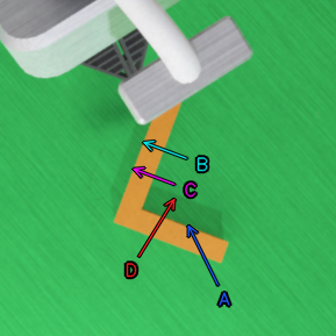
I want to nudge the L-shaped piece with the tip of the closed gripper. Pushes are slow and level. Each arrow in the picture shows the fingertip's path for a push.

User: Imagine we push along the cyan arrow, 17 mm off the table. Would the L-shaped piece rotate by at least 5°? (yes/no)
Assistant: yes
